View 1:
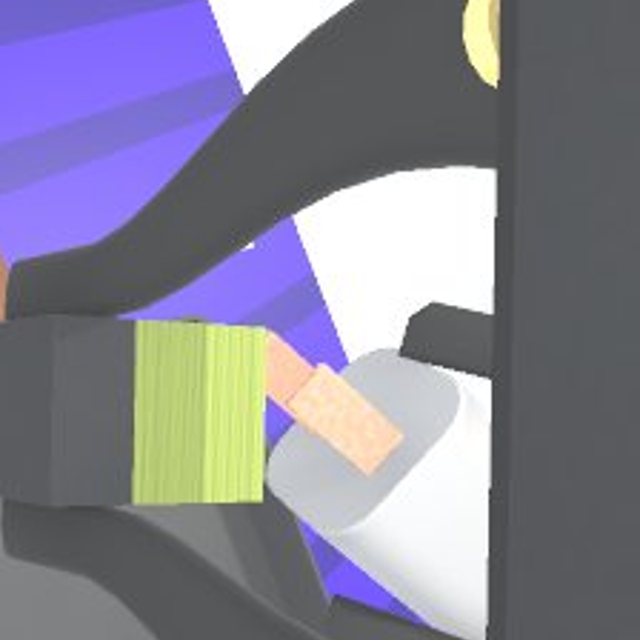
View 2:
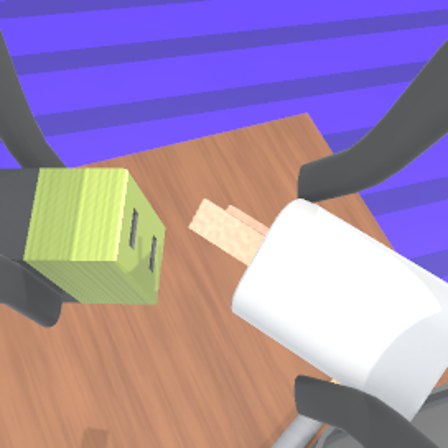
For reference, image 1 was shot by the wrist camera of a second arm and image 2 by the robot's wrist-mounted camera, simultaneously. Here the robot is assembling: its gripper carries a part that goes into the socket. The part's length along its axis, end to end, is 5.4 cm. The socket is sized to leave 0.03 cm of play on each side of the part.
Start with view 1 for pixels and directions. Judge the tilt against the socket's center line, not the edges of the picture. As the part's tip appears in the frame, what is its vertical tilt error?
Tip tilted up
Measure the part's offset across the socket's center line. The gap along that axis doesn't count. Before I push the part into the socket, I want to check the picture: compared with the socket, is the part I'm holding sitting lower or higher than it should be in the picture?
higher
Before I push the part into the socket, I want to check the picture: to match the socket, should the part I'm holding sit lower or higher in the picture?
lower
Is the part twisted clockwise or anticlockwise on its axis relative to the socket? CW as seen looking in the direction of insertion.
Anticlockwise
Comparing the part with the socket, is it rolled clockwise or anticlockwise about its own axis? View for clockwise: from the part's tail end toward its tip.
Anticlockwise
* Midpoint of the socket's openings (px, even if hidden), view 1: (190, 413)
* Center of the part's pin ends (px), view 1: (278, 365)
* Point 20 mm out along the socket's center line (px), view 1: (321, 415)
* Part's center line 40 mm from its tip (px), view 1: (465, 533)
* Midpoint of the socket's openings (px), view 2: (143, 241)
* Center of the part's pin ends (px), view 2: (210, 215)
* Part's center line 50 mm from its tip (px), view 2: (428, 352)
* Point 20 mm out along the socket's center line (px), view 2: (244, 243)
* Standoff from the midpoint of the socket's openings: 13 mm
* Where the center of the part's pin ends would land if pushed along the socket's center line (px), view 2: (147, 214)
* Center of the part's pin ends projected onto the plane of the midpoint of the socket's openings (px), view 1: (191, 361)
